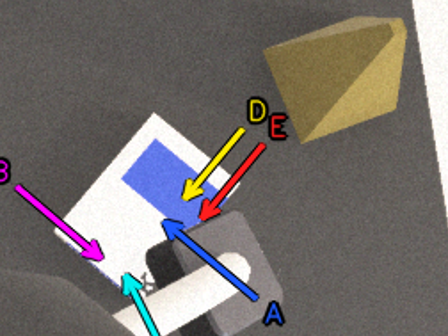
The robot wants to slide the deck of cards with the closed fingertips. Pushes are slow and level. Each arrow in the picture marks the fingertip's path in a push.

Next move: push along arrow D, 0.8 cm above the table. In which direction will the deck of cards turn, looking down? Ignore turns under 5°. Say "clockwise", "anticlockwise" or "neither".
clockwise
